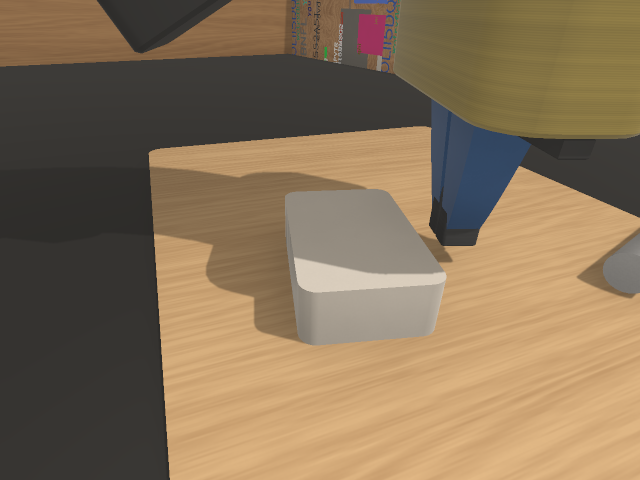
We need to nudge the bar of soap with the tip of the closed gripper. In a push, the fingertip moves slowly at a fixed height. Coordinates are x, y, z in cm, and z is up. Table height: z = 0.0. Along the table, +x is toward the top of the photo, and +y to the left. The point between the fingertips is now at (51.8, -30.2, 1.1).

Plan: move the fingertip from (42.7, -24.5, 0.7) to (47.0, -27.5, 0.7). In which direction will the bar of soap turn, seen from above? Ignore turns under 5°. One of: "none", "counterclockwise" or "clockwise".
counterclockwise
